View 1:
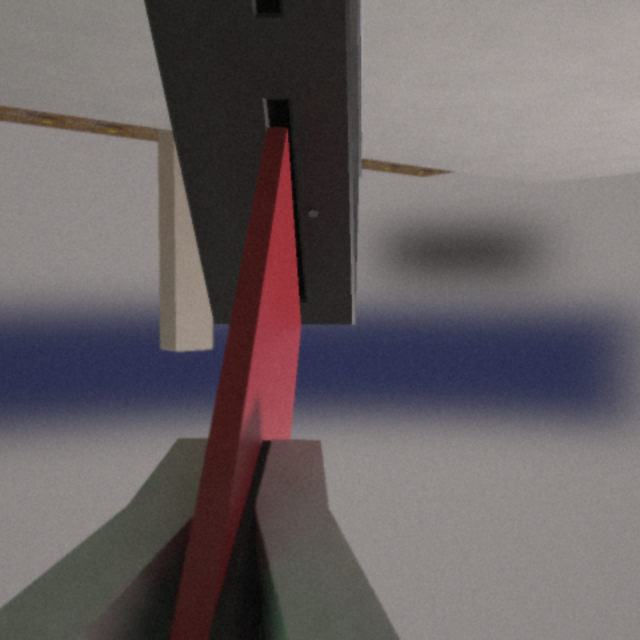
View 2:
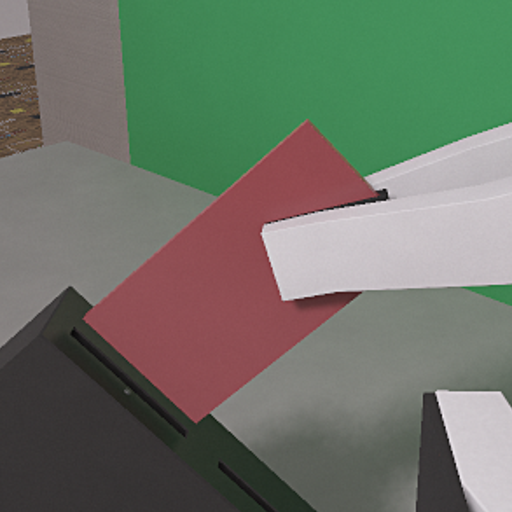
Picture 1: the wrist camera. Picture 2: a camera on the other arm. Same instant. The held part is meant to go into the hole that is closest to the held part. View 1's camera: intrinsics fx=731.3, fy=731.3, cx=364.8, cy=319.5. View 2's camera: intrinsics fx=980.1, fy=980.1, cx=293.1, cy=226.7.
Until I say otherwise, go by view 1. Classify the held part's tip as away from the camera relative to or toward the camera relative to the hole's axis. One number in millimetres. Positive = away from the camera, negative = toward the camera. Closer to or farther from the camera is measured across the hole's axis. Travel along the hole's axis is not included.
1.4
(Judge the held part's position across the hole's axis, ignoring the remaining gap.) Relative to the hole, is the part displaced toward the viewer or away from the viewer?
Away from the viewer
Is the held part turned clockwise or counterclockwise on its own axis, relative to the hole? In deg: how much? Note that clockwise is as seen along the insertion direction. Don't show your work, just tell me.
Clockwise, 1°
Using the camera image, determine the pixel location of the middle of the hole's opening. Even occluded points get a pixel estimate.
(287, 212)
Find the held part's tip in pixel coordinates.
(286, 237)
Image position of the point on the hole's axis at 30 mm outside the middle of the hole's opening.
(274, 312)
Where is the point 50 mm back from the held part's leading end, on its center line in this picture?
(260, 435)
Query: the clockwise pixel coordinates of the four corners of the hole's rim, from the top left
(265, 100), (287, 100), (305, 300), (287, 300)
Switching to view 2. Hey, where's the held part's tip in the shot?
(141, 369)
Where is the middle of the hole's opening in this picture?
(130, 383)
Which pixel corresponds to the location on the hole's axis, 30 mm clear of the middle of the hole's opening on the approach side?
(193, 331)
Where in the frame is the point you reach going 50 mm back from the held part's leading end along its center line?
(248, 280)
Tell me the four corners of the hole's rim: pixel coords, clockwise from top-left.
(74, 328), (187, 430), (185, 437), (71, 334)
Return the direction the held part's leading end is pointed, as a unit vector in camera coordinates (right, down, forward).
[-0.73, 0.61, 0.31]
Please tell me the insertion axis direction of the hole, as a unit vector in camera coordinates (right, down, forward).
[-0.73, 0.61, 0.31]
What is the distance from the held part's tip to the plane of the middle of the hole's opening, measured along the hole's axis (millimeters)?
6.6 mm
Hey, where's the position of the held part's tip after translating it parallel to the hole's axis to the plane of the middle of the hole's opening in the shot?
(127, 380)
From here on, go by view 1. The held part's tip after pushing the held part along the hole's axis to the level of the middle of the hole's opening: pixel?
(288, 218)
